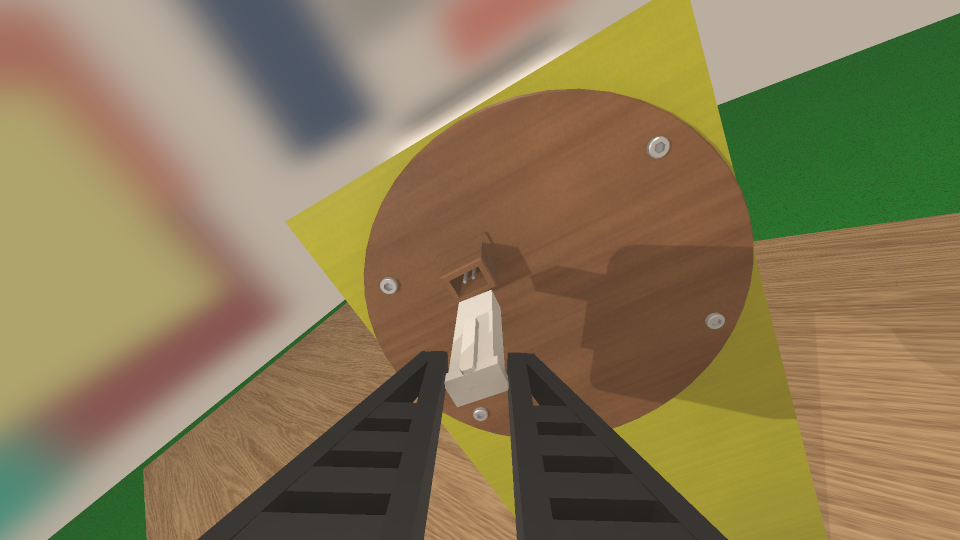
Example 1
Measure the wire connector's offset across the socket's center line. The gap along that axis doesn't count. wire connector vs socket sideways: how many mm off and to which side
3.0 mm, right
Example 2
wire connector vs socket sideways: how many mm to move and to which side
3.0 mm, left
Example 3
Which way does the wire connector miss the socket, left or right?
right
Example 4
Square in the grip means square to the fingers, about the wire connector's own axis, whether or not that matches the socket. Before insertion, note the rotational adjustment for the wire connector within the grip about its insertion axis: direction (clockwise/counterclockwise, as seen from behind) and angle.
Clockwise, 25°
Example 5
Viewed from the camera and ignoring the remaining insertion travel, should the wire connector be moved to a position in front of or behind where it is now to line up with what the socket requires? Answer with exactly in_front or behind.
in_front
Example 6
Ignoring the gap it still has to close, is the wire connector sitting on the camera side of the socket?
No
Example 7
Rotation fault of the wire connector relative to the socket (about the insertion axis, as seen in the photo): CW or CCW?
CW
